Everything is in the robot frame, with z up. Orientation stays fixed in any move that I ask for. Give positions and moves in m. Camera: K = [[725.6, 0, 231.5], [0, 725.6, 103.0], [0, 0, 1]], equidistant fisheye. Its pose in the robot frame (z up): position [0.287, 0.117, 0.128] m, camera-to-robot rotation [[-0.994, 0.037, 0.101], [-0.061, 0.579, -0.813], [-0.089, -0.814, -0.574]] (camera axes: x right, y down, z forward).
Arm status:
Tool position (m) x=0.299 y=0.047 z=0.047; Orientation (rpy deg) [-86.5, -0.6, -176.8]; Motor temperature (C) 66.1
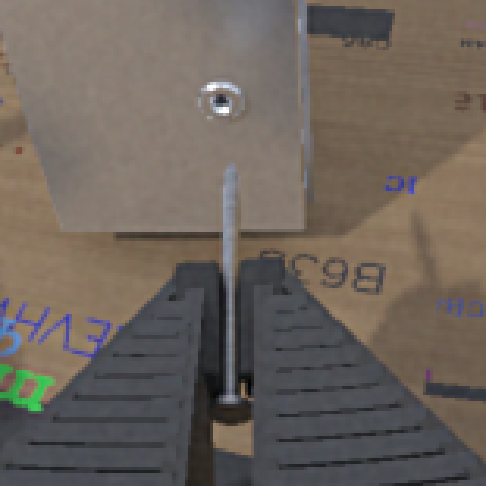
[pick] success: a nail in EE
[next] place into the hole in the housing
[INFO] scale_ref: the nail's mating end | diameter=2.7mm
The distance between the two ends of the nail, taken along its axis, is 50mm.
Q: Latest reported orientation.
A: [-86.5, -0.6, -176.8]

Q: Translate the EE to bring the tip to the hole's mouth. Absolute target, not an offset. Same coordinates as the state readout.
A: x=0.302 y=0.030 z=0.047
